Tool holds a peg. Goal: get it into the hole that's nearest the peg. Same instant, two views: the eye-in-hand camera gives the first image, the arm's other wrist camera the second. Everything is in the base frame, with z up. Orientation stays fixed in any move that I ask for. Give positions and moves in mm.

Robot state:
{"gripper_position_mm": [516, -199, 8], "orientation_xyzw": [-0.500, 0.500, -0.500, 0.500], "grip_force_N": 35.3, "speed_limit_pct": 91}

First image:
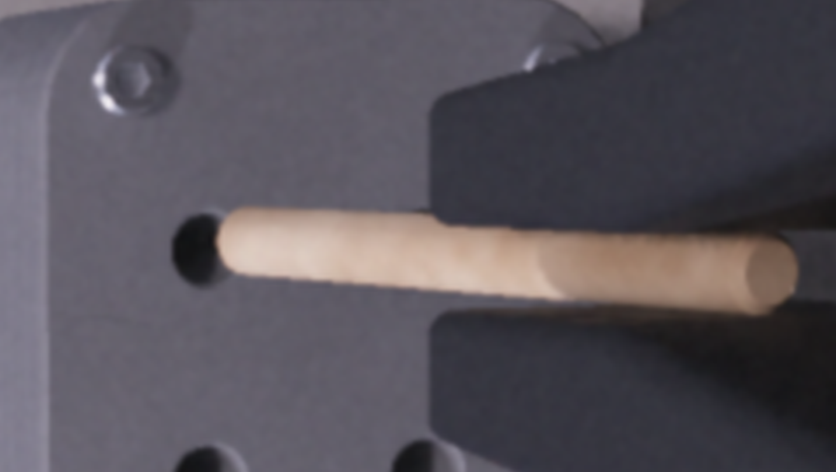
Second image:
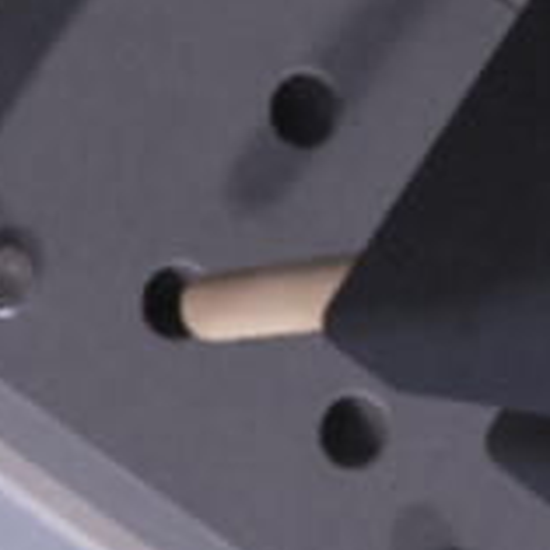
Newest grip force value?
35.3 N
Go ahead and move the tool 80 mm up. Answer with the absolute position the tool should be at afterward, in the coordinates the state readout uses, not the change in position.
[516, -199, 88]
